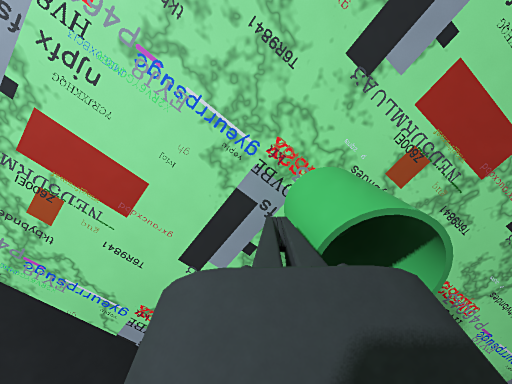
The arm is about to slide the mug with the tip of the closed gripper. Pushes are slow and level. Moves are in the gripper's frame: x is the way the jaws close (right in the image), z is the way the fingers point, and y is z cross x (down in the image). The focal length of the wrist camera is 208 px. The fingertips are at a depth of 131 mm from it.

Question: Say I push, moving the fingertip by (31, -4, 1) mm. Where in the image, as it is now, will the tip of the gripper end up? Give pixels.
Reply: (325, 212)

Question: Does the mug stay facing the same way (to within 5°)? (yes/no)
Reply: no

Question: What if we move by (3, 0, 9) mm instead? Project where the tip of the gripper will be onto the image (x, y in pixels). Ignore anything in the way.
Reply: (278, 210)

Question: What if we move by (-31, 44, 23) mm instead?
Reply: (233, 245)

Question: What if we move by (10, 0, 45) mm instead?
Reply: (282, 185)

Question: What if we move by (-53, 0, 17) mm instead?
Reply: (197, 205)

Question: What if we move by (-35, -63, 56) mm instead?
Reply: (223, 100)

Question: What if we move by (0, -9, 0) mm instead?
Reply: (276, 207)

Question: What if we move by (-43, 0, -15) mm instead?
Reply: (202, 235)
